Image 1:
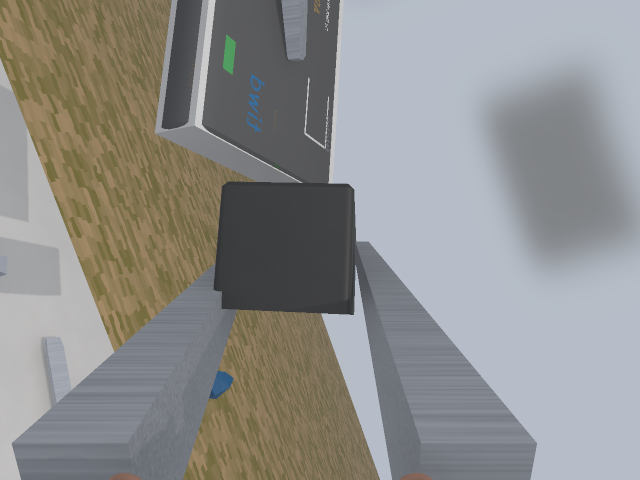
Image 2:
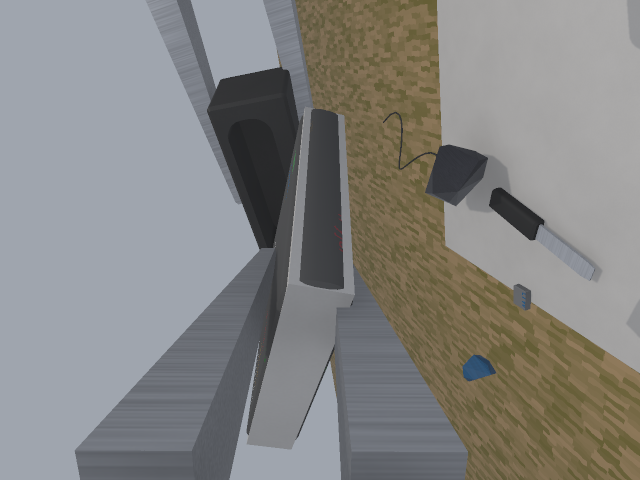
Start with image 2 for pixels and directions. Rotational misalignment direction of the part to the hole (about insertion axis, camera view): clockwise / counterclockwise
clockwise

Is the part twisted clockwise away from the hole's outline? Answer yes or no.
Yes

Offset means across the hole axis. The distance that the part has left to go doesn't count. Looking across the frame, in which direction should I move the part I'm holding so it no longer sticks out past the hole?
To the left.

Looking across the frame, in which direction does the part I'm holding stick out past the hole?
To the right.

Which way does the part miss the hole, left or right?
right

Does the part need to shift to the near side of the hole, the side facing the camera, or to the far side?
far

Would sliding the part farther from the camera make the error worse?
No

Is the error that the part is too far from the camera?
No

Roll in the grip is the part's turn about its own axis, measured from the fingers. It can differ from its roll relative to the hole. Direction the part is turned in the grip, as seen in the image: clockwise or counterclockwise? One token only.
clockwise
